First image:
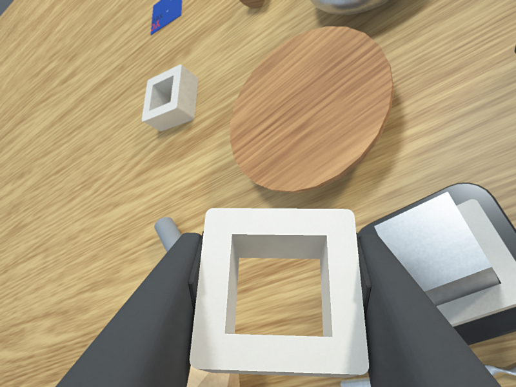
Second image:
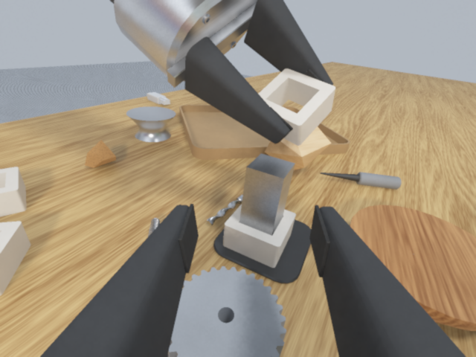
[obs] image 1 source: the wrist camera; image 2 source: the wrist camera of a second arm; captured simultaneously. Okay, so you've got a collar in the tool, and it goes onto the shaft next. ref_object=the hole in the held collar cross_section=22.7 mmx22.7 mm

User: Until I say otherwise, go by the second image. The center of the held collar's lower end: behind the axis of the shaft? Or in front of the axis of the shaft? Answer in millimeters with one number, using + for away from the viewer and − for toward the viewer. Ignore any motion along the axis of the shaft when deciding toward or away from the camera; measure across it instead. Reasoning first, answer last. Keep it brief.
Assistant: The second image: leading end at (292, 116), shaft at (271, 165)
The first image: leading end at (278, 299), shaft at (427, 244)
Let g be the gap along the axis, d the offset away from the second image's camera, and s the offset to the right in the second image
s ≈ 6.6 mm
In the second image it looks 33.9 mm out along the axis: 0.9 g + 0.44 d - 0.01 s = 33.9
In the first image it looks 36.8 mm across the axis (down is positive): 0.99 d - 0.11 s = 36.8
Solving: g = 19.2 mm, d = 37.9 mm
So: 37.9
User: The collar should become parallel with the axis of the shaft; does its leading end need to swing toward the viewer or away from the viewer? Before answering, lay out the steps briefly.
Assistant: If it were straight, the collar would be seen about 75° from end-on
It's seen about 44° from end-on
Its rear end leans 75 - 44 = 31° toward the viewer, so its leading end points away from the viewer
So: toward
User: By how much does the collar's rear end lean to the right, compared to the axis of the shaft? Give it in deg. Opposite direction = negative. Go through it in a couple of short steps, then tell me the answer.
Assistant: Leading end at (292, 116)
10 mm back along its center line: (292, 104)
If it were straight, that would be at (295, 100)
The difference has a component of 2.3 px to the left
At about 1.61 px/mm, that's 2.3 / 1.61 = 1.4 mm
Its rear end leans asin(1.4 / 10) = 8° that way, so its leading end points to the right
So: -8
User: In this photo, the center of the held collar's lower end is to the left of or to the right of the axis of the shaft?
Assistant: right
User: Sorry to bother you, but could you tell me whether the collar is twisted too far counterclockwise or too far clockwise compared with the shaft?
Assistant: Clockwise
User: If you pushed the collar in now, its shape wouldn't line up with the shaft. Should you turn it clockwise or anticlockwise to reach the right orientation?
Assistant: Turn it anticlockwise.
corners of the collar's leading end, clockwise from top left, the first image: (217, 234), (342, 236), (354, 377), (204, 372)
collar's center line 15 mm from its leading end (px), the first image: (278, 285)
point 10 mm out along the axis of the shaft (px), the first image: (419, 237)
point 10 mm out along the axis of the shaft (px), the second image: (274, 149)
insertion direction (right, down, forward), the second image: [-0.09, 0.86, 0.50]
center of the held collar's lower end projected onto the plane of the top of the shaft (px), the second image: (286, 143)
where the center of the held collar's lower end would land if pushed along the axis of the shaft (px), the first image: (310, 303)
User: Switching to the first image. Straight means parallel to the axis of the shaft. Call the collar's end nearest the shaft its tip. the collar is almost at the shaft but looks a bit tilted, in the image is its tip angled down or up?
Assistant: its tip is angled down.
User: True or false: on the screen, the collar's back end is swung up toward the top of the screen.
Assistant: True
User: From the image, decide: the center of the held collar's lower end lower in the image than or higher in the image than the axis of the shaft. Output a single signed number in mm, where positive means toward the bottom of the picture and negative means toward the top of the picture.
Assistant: 26.8
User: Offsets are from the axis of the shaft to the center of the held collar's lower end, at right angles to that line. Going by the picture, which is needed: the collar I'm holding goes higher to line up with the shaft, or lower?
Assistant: higher
